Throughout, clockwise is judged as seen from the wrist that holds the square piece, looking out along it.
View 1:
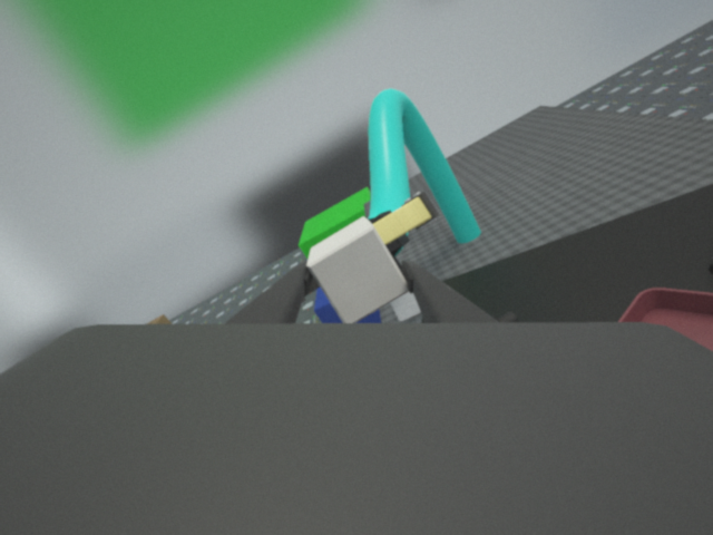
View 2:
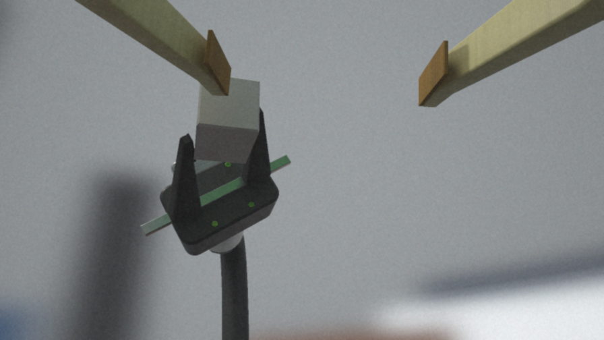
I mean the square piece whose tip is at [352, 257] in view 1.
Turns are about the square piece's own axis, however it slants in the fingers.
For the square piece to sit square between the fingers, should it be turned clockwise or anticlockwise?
clockwise
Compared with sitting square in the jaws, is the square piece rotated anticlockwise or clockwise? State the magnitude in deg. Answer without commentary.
anticlockwise, 31°
